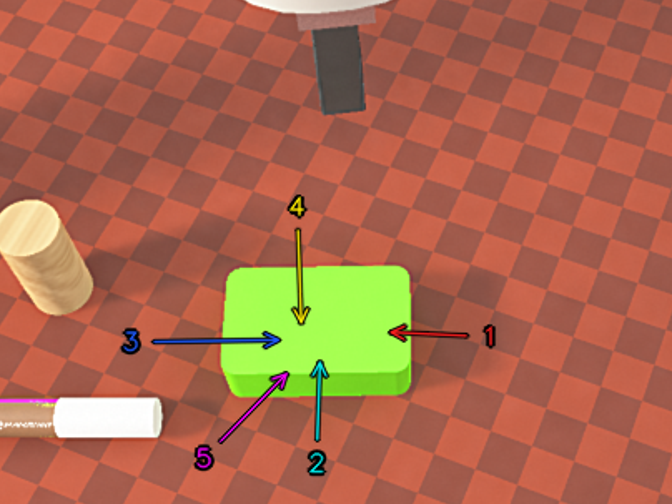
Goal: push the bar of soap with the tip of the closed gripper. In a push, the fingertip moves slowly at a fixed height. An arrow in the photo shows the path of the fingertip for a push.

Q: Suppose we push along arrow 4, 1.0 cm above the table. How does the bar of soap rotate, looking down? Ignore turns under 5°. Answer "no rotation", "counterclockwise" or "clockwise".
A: counterclockwise

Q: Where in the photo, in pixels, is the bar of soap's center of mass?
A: (319, 331)

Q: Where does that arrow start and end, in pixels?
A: From (298, 229) to (301, 322)
